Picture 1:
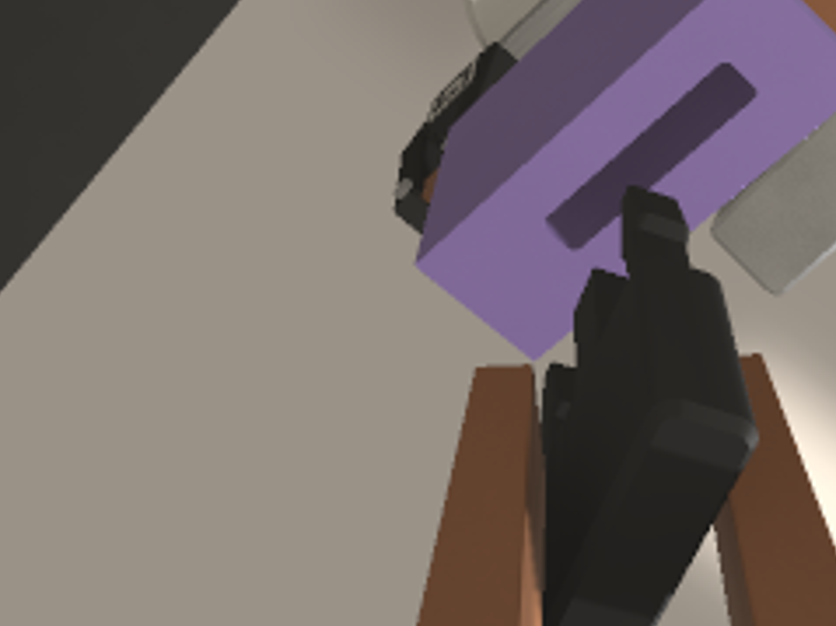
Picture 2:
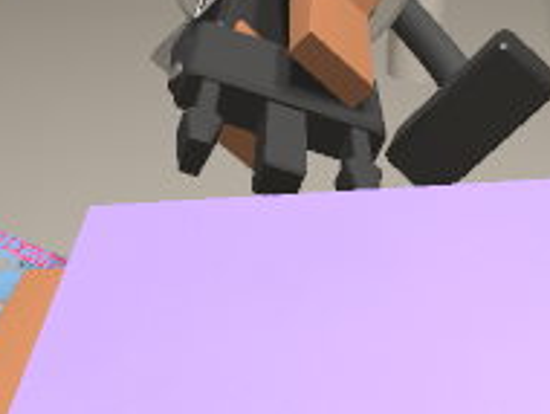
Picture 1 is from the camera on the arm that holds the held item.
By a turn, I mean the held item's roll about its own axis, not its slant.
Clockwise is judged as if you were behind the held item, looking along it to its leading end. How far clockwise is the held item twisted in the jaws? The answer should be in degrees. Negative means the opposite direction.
24
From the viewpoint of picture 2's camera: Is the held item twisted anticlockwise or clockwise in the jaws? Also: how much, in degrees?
24° anticlockwise
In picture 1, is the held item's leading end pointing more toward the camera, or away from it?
Away
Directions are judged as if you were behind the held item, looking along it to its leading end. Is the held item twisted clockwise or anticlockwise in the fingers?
Clockwise
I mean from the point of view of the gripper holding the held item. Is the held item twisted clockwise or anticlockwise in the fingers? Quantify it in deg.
24° clockwise
